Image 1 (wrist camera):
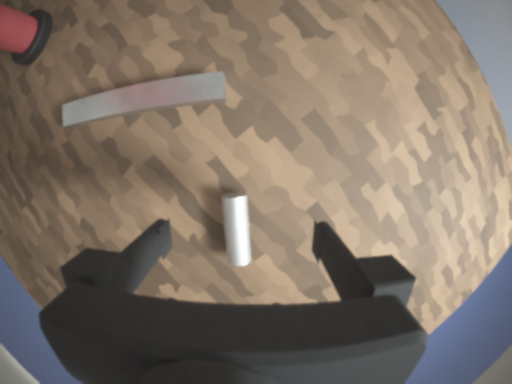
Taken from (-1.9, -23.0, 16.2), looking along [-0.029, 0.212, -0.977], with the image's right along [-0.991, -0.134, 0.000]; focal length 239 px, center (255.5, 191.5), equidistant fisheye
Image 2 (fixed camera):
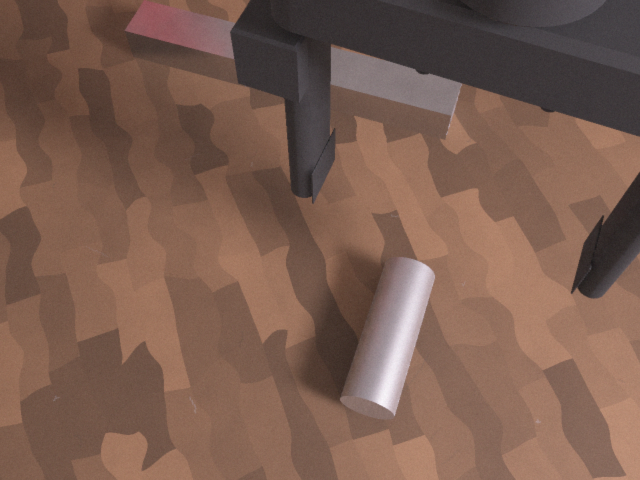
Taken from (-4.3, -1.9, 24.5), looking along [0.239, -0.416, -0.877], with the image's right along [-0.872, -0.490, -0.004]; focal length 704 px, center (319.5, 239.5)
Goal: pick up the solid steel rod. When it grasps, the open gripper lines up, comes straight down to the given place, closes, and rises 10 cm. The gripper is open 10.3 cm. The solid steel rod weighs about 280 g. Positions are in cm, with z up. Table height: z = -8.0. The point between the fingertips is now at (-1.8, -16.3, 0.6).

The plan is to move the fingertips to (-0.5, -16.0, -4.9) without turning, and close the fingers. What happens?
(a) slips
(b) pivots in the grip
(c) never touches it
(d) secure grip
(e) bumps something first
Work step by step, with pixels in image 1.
Open fingertips: (177, 212) and (286, 214)
Their height above the table: 3.1 cm
Way in: clear.
Between the pads: nothing. They close 0.6 cm short of it.
Answer: c
